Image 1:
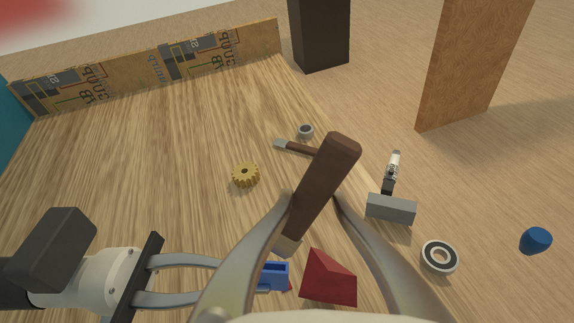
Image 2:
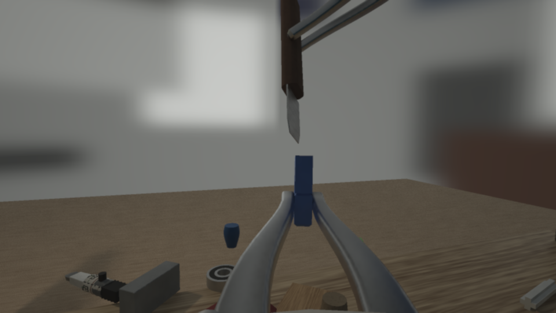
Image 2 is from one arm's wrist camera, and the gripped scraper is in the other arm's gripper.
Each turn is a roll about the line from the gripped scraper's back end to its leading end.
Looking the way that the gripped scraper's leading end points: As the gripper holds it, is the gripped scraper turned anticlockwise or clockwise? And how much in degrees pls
Clockwise, 18 deg
